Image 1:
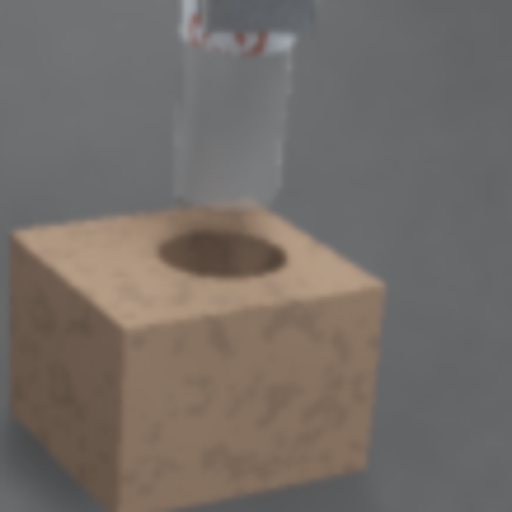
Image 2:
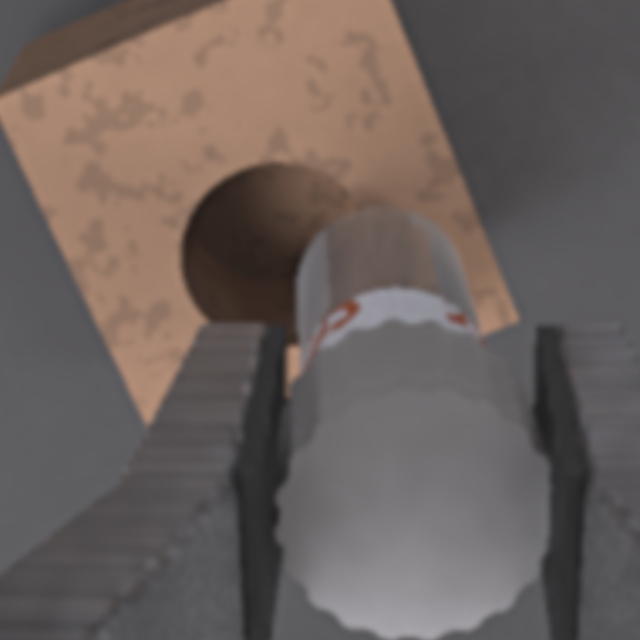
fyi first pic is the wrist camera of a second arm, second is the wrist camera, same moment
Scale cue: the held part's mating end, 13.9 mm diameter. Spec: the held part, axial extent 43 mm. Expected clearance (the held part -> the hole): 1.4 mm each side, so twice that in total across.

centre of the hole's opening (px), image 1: (222, 254)
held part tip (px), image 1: (223, 197)
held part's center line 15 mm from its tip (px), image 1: (233, 85)
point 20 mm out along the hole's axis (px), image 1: (231, 101)
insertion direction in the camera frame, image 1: [-0.04, 0.88, 0.47]
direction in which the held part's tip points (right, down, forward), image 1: [-0.06, 0.86, 0.50]
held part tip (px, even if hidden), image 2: (381, 282)
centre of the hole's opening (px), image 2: (277, 257)
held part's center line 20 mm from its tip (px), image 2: (394, 373)
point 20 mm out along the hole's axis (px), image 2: (285, 337)
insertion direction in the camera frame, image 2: [-0.10, -0.32, 0.94]
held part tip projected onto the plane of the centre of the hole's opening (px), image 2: (376, 265)
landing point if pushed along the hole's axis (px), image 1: (221, 231)
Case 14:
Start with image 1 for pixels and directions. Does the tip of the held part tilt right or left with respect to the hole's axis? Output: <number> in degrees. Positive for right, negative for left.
-1
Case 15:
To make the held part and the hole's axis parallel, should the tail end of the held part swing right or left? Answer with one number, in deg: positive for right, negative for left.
-1
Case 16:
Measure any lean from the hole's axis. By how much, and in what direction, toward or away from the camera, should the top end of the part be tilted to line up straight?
2° away from the camera
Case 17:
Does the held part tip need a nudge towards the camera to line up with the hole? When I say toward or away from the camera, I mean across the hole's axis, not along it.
yes
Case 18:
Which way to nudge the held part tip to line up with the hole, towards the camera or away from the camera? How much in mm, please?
9 mm towards
